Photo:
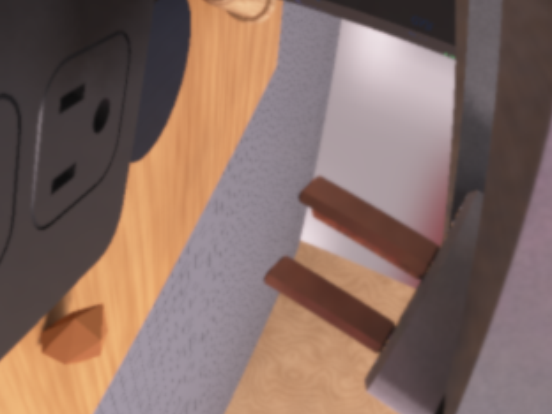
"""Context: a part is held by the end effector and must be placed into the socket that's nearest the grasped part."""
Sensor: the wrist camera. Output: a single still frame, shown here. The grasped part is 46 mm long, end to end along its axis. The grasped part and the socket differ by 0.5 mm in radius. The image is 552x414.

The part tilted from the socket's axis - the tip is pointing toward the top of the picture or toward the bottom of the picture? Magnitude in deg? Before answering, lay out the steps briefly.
Tip at [303, 214]
20 mm back along its center line: [434, 294]
If it were straight, that would be at [442, 273]
The difference has a component of 21.8 px toward the bottom of the picture
At about 7.8 px/mm, that's 21.8 / 7.8 = 2.8 mm
Its tail end leans asin(2.8 / 20) = 8° that way, so its tip points toward the top of the picture
=> 8° up
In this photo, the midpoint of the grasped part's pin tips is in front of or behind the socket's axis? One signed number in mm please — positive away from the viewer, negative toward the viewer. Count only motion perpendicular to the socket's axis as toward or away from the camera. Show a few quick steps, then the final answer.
Tip at [303, 214], socket at [84, 127]
Gap along the axis ≈ 34.0 mm
Pushed straight in, it lands at [76, 132]
Its miss has a component of 6.2 px toward the viewer
Scale that way ≈ 2.6 px/mm
Offset = 6.2 / 2.6 = 2.4 mm
=> -2.4
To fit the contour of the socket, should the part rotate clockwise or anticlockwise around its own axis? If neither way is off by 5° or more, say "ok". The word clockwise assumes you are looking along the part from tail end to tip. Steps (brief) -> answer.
Across its tip, its midline runs from [285, 256] to [322, 169]
Matched to the socket, that would run from [285, 256] to [322, 169]
So it's rolled about 0°
=> ok
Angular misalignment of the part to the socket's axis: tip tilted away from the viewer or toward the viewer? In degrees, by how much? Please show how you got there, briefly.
If it were straight, the part would be seen about 85° from end-on
It's seen about 81° from end-on
Its tail end leans 85 - 81 = 4° toward the viewer, so its tip points away from the viewer
=> 4° away
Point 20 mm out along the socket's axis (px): [212, 171]
